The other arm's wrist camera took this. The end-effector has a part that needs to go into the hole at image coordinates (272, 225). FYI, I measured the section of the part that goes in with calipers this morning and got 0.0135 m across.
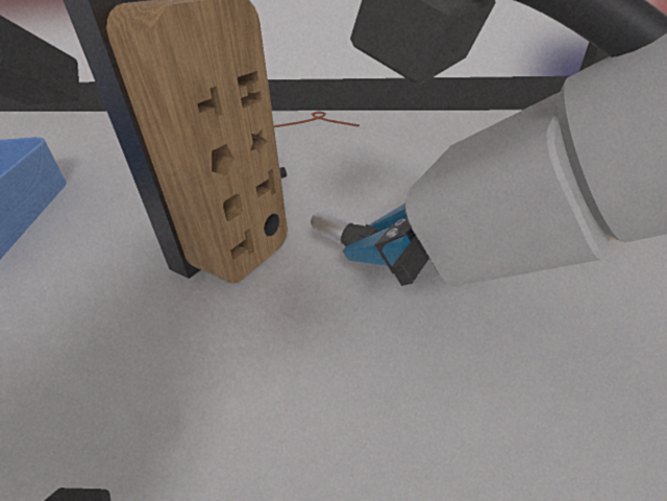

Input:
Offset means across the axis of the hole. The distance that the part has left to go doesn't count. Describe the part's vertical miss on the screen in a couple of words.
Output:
Too far up
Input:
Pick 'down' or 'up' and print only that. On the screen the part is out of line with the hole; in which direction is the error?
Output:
up
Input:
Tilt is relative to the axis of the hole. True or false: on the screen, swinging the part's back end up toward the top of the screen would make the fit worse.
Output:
False
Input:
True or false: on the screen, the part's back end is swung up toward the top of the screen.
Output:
False
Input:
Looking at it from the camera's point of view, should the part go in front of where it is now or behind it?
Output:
front
